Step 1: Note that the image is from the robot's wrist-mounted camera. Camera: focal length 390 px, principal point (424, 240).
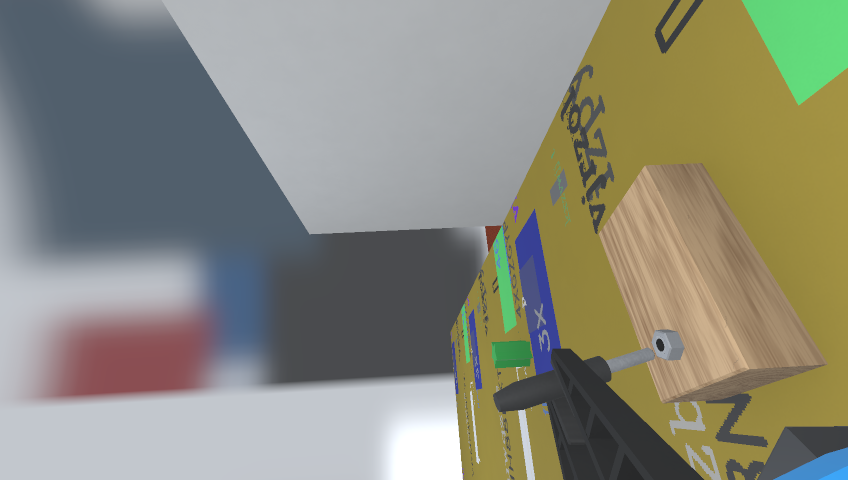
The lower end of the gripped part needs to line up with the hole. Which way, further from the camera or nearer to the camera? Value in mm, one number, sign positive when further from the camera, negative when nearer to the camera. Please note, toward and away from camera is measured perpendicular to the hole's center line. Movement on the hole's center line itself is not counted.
2.8
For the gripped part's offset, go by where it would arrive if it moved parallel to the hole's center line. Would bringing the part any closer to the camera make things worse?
Yes
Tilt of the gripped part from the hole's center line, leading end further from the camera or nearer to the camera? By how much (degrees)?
5 deg further
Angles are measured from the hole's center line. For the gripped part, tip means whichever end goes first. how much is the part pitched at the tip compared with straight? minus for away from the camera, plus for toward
-5°
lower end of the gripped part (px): (651, 353)
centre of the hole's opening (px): (660, 345)
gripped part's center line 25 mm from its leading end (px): (583, 375)
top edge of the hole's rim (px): (658, 338)
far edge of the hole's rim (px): (656, 345)
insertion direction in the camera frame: [1.00, -0.05, 0.04]
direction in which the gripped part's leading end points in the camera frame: [0.96, -0.22, 0.18]
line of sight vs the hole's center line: 58 deg
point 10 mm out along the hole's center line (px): (631, 346)
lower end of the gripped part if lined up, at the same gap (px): (644, 345)
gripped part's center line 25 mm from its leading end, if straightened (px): (576, 357)
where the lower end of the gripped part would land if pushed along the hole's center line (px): (667, 352)
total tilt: 13 deg
